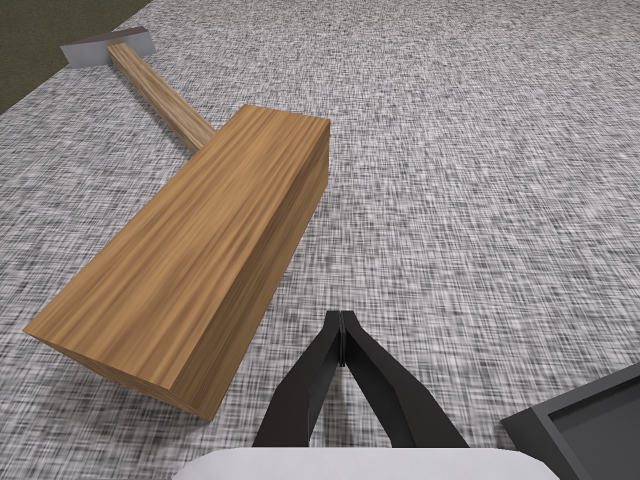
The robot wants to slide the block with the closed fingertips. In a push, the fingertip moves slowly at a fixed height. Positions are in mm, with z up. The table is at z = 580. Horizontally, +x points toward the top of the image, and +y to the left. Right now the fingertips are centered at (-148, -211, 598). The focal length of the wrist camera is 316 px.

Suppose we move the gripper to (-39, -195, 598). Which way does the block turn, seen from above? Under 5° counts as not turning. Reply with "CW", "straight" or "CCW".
CCW
